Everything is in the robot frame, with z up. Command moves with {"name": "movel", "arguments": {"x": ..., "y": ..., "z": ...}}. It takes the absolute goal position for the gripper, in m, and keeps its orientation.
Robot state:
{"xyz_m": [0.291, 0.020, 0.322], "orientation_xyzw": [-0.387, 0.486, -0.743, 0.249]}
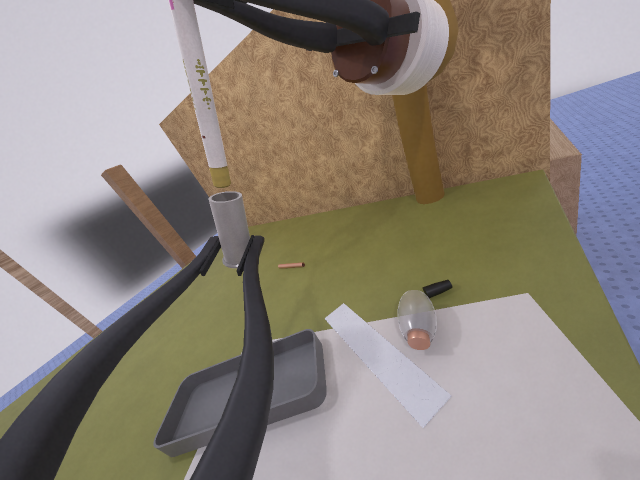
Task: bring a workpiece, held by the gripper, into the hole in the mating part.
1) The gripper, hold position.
{"name": "movel", "arguments": {"x": 0.291, "y": 0.020, "z": 0.322}}
